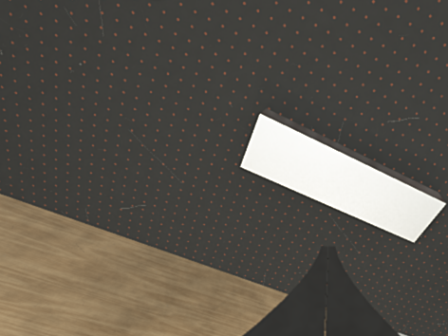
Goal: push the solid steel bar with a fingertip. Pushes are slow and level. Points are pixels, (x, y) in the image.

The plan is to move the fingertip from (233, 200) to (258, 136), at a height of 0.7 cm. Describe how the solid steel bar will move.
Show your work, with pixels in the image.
In the image, it goes mostly up.
The center of mass is at (345, 180).
The push's line passes left of the center of mass.
Pushing up, left of the center of mass, turns it clockwise.
Answer: It slides, and turns clockwise by about 15° (seen from above).
